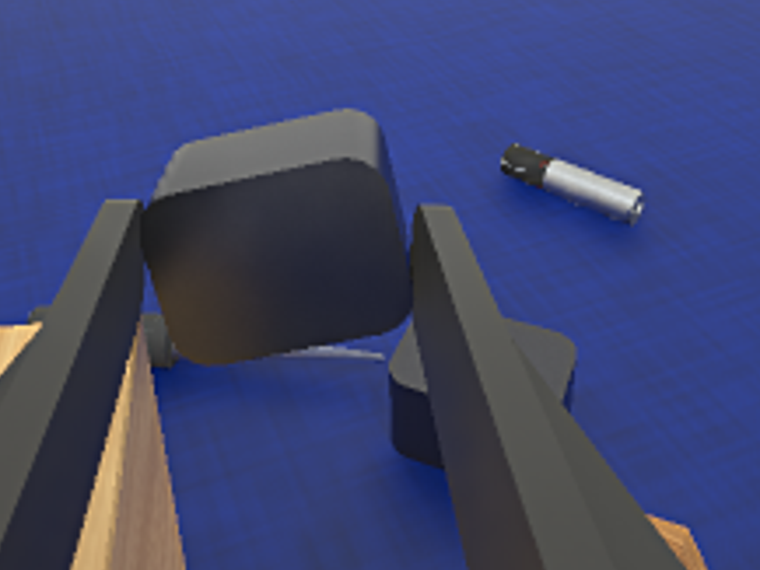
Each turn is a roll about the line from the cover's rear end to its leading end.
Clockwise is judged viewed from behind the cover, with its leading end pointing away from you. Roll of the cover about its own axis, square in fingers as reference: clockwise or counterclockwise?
Counterclockwise
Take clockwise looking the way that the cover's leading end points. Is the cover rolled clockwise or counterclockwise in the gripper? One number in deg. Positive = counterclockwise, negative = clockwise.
15.6
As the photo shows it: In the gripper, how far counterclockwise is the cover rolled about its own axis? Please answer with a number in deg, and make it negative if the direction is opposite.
15.6
